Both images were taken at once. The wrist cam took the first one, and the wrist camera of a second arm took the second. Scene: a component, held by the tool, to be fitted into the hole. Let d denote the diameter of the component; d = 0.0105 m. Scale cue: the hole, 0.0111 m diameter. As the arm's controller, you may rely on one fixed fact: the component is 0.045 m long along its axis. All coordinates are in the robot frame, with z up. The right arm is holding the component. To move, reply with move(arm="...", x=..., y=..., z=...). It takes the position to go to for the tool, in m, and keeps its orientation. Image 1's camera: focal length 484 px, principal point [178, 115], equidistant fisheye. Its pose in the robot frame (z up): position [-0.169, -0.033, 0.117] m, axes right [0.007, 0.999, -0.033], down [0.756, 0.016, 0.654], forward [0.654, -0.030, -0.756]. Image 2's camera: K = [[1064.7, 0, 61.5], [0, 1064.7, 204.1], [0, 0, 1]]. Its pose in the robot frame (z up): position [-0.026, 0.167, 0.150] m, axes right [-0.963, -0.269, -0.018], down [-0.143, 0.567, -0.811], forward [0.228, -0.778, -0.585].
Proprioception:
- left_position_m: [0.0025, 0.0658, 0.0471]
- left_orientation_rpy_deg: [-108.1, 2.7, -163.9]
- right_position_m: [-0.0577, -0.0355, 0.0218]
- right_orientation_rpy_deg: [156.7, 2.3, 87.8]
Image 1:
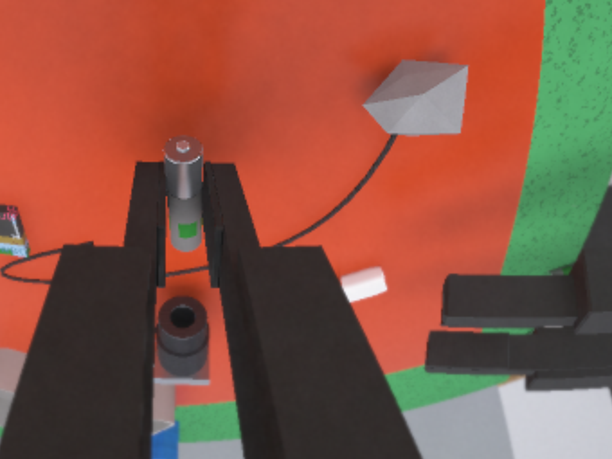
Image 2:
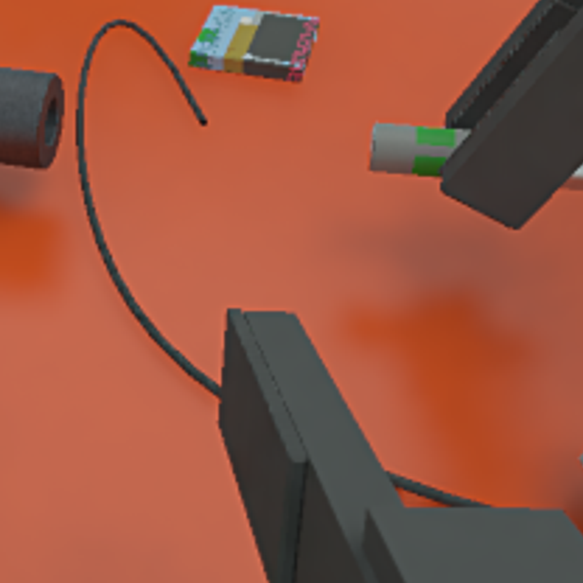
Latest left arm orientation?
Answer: [-108.1, 2.7, -163.9]

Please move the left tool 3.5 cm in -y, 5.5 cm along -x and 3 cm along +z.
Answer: move(arm="left", x=-0.0525, y=0.0308, z=0.0771)
